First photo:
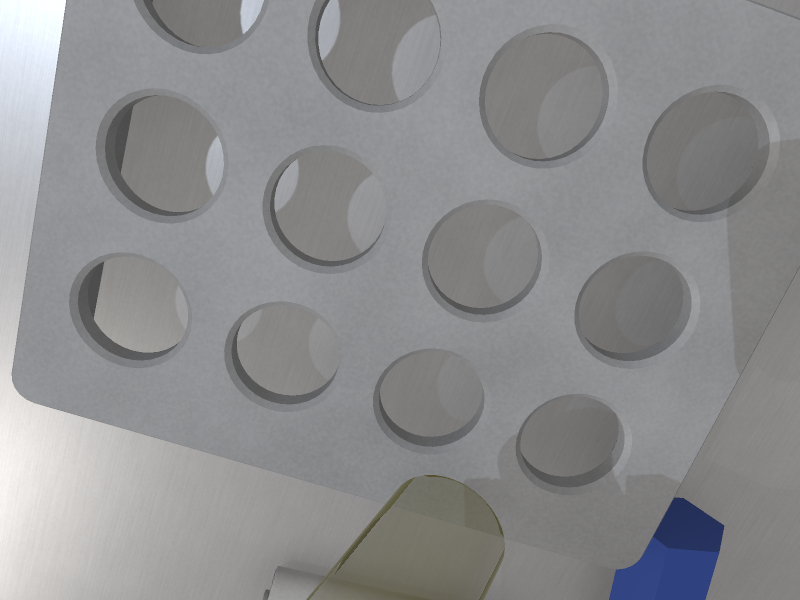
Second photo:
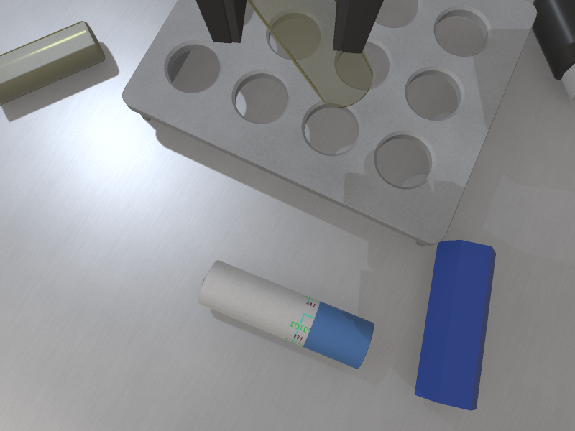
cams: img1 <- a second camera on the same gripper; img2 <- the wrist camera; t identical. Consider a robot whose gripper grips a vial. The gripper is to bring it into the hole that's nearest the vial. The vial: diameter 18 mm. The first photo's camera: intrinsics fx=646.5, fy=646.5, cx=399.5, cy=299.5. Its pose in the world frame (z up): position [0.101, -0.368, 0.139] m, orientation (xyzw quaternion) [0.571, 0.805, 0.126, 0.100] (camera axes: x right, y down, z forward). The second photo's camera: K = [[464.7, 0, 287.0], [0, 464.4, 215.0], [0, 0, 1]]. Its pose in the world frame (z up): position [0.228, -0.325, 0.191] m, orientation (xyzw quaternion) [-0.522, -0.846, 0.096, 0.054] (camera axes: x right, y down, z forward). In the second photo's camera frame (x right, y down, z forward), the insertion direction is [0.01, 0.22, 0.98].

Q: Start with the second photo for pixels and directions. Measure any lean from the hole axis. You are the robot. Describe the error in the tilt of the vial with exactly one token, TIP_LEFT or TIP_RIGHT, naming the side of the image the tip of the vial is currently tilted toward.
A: TIP_RIGHT

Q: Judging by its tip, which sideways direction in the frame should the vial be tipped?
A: Left

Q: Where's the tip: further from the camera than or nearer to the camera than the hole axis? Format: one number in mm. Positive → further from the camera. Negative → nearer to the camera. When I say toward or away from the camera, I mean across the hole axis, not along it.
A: -1

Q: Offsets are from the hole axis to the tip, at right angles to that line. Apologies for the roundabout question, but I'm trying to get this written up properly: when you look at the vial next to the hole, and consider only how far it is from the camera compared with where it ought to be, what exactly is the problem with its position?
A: It's too close to the camera

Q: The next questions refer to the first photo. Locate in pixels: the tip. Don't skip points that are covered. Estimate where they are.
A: [447, 526]

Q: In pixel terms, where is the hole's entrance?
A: [431, 403]

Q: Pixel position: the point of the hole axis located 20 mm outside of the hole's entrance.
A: [435, 458]

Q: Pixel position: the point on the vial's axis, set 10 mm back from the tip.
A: [419, 570]

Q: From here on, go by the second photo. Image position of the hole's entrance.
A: [331, 127]

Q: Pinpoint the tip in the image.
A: [345, 82]

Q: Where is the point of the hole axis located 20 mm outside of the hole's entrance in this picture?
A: [336, 104]

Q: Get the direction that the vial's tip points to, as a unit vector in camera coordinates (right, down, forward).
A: [0.42, 0.26, 0.87]

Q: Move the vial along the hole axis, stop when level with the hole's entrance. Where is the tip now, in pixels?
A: [334, 130]

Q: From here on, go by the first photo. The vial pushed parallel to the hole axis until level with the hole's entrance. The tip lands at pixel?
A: [437, 407]

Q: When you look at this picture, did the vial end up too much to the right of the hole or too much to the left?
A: right

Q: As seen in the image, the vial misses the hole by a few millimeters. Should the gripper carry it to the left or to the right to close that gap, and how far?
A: To the left, 1 mm
